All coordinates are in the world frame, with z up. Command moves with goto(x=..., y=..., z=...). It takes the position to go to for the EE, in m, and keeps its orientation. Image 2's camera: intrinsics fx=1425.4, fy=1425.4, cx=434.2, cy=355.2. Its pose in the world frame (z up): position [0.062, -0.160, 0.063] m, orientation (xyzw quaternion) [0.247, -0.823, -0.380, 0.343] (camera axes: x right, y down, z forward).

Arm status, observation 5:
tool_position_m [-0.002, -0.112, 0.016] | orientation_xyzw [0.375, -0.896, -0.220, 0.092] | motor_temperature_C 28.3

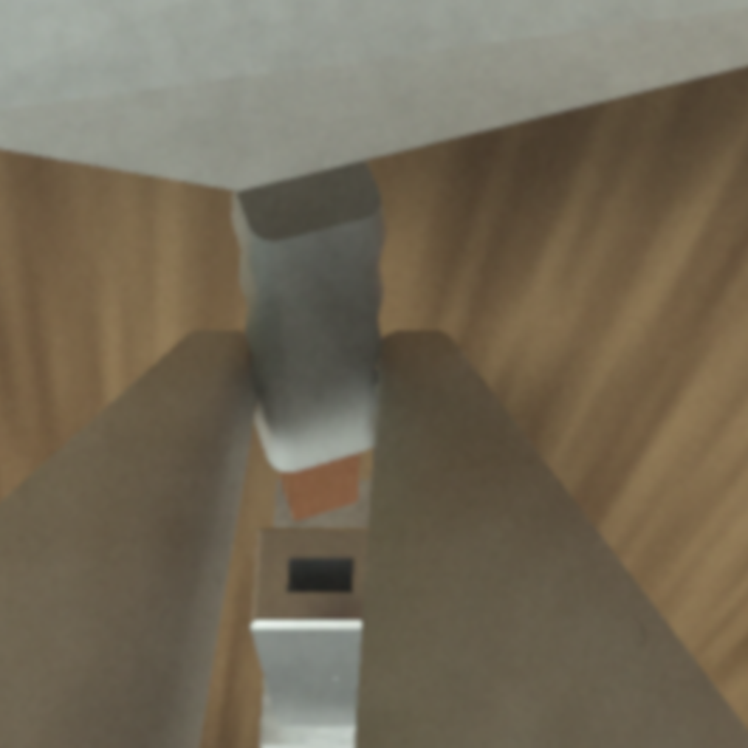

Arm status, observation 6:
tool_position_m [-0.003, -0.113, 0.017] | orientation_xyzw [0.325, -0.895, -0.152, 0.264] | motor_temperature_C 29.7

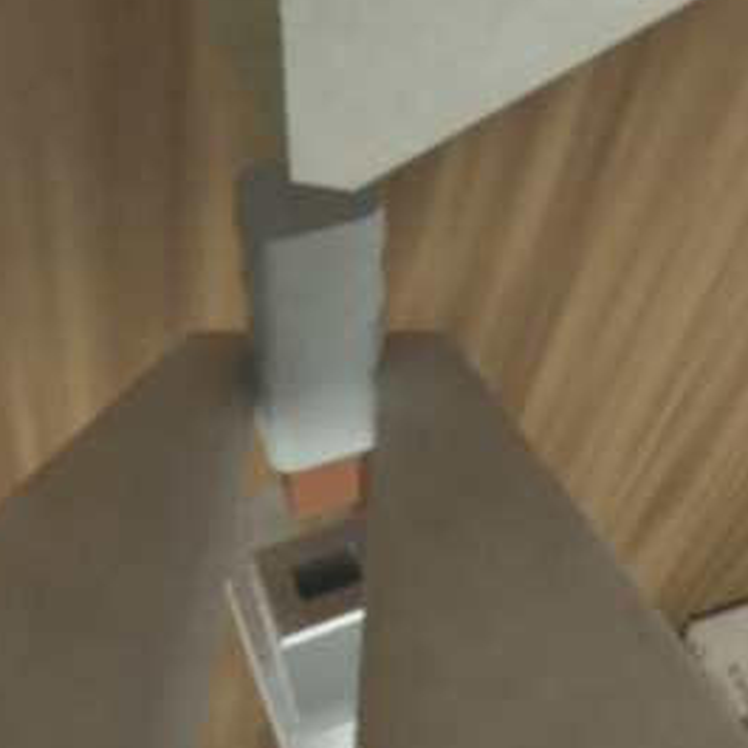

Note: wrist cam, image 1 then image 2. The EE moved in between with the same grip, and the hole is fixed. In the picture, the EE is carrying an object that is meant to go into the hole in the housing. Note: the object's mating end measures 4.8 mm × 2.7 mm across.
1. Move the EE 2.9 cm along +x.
goto(x=0.026, y=-0.113, z=0.017)
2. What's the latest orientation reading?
[0.325, -0.895, -0.152, 0.264]
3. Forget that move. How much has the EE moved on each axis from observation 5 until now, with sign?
[-0.001, -0.001, 0.001]
